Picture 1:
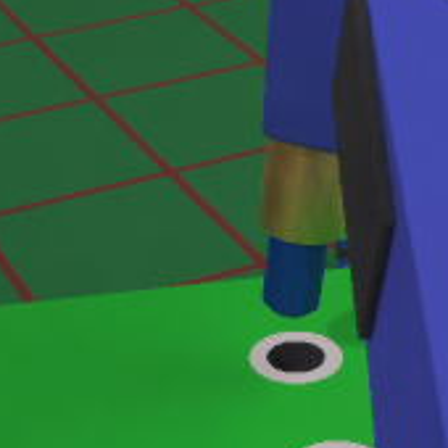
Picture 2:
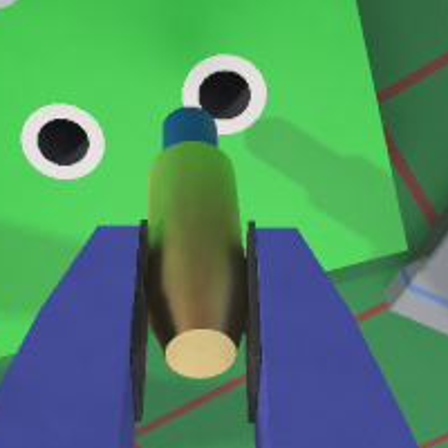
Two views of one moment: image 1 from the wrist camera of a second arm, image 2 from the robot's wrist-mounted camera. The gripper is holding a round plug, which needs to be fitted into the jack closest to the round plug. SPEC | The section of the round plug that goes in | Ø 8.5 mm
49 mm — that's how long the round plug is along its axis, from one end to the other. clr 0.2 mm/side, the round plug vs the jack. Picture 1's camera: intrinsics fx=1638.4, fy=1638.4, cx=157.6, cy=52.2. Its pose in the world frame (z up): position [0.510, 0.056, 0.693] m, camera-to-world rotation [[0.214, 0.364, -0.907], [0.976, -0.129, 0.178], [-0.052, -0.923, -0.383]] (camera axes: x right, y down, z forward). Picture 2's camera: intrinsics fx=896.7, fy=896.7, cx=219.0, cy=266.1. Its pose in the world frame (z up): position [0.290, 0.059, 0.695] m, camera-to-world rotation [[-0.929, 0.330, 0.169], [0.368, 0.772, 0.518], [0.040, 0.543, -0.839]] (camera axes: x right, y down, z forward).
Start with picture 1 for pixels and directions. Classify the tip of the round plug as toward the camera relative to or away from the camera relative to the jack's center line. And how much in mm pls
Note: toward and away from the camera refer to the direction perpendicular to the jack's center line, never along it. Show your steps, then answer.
Picture 1: tip at [289, 307], jack at [295, 357]
Picture 2: tip at [189, 125], jack at [224, 95]
Let g be the gap along the axis, d the offset away from picture 1's camera, and s the offset to the right in picture 1
s ≈ -0.8 mm
In picture 1 it looks 7.1 mm out along the axis: 0.84 g + 0.55 d = 7.1
In picture 2 it looks -5.9 mm across the axis (right is positive): 1.0 d - 0.01 s = -5.9
Solving: g = 12.3 mm, d = -5.9 mm
Final answer: Toward, 5.9 mm
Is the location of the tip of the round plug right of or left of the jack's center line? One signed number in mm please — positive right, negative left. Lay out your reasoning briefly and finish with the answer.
Tip at [289, 307], jack at [295, 357]
Gap along the axis ≈ 12.4 mm
Pushed straight in, it lands at [291, 379]
Its miss has a component of 5.1 px left
Scale that way ≈ 6.69 px/mm
Offset = 5.1 / 6.69 = 0.8 mm
Final answer: -0.8
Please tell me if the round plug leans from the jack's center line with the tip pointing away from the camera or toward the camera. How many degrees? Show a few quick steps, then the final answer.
Tip at [289, 307]
20 mm back along its center line: [306, 185]
If it were straight, that would be at [286, 184]
The difference has a component of 0.1 px toward the camera
At about 3.27 px/mm, that's 0.1 / 3.27 = 0.0 mm
Its back end leans asin(0.0 / 20) = 0° that way
Final answer: 0°
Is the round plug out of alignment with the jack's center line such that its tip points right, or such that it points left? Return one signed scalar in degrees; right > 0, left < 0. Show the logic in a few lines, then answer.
Tip at [289, 307]
20 mm back along its center line: [306, 185]
If it were straight, that would be at [286, 184]
The difference has a component of 19.9 px right
At about 7.13 px/mm, that's 19.9 / 7.13 = 2.8 mm
Its back end leans asin(2.8 / 20) = 8° that way, so its tip points left
Final answer: -8
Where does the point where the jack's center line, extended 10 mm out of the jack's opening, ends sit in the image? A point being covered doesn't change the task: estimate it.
[294, 300]
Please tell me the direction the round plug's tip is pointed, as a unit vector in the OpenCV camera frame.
[-0.09, 0.92, 0.39]
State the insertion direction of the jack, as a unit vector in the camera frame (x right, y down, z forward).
[0.05, 0.92, 0.38]
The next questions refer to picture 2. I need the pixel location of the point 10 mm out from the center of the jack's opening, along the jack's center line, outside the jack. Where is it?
[227, 119]
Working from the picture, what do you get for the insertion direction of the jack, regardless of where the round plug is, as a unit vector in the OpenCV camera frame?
[-0.04, -0.54, 0.84]
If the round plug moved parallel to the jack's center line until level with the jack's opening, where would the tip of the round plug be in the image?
[188, 95]
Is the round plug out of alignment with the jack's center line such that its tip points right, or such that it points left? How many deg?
0°
